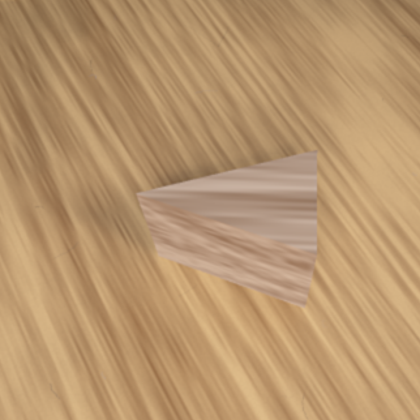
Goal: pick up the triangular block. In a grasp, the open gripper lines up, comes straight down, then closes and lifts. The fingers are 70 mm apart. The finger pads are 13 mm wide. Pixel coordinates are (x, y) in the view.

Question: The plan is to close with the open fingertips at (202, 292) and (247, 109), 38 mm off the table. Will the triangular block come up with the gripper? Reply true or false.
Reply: true
